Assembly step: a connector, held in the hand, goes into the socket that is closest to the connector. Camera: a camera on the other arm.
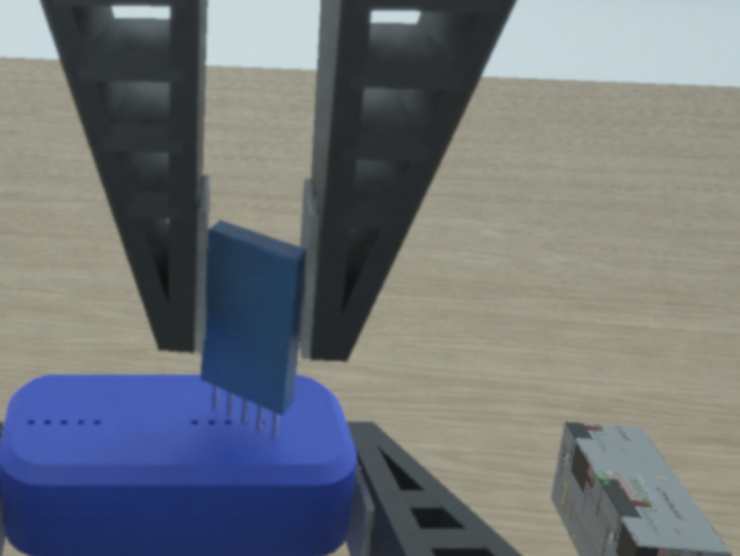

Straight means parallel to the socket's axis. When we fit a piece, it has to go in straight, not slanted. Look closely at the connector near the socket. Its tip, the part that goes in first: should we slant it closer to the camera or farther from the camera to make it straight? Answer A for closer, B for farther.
A
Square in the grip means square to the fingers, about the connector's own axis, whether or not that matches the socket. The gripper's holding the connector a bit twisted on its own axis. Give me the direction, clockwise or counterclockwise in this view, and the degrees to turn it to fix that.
Counterclockwise, 28.0°
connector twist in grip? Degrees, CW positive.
+28.0°
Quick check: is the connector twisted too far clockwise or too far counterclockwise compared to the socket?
clockwise
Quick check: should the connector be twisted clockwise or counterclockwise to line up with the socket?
counterclockwise
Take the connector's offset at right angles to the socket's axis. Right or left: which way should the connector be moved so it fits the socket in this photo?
left
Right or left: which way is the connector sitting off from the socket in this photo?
right
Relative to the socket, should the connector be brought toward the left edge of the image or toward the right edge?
It should be brought toward the left edge.
